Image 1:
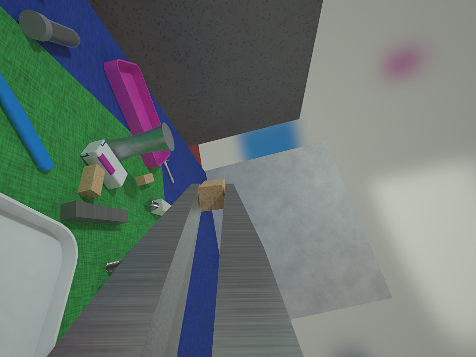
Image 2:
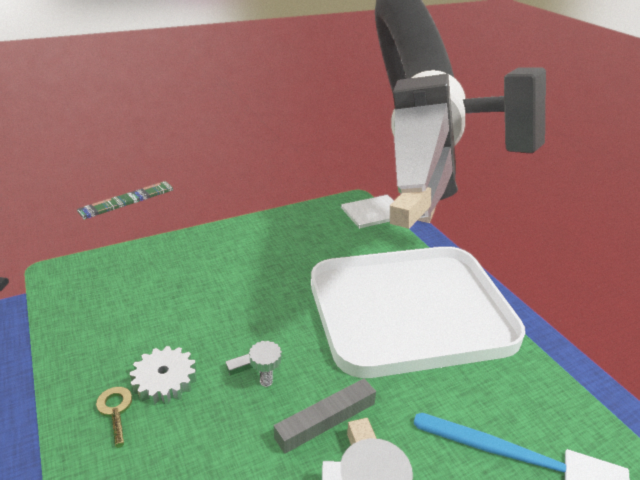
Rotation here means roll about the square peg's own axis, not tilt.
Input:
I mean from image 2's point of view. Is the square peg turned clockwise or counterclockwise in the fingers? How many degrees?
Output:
Clockwise, 7 degrees
